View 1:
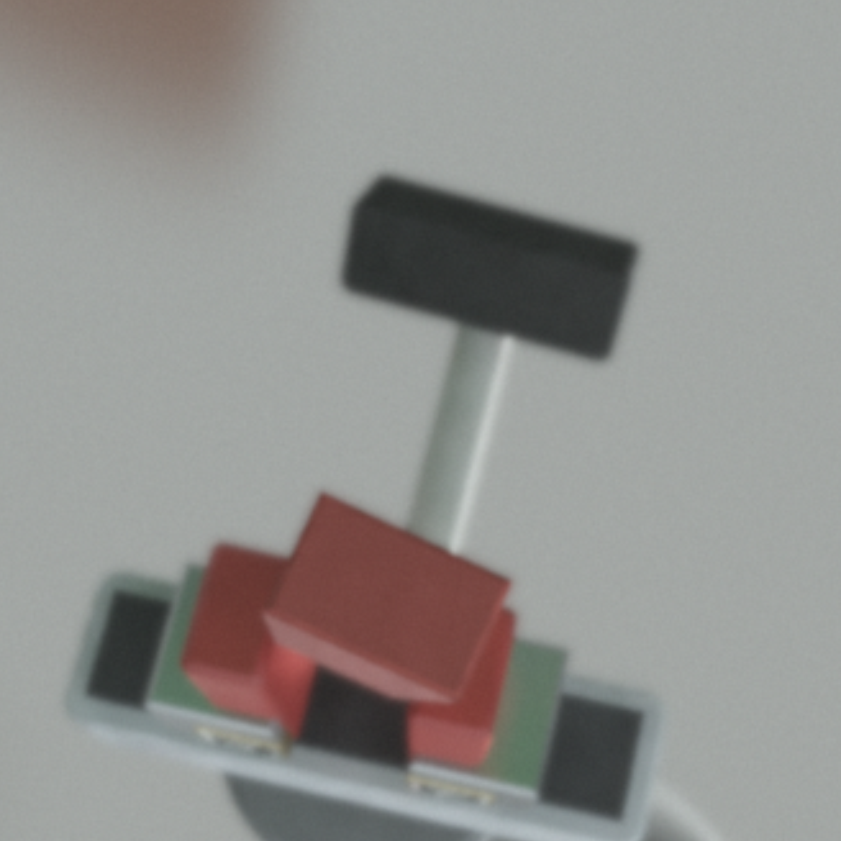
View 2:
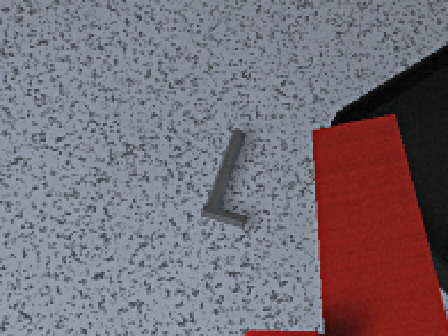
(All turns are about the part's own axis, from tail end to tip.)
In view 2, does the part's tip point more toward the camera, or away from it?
Away
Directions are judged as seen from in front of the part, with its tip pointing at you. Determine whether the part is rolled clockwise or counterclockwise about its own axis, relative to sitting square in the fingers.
Clockwise
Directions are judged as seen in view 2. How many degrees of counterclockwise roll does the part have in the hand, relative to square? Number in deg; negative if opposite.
12
